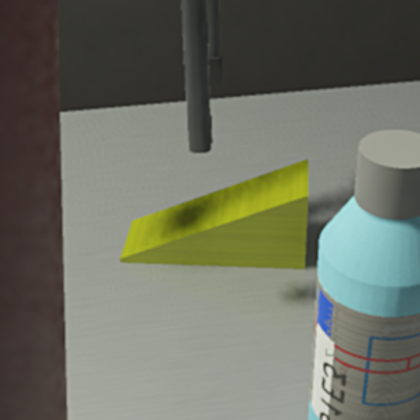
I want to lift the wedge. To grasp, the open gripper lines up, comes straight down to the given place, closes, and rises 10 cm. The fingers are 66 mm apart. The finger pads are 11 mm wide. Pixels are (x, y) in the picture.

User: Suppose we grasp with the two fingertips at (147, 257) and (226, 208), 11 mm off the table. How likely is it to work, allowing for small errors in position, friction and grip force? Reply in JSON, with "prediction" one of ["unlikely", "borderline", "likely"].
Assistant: {"prediction": "borderline"}
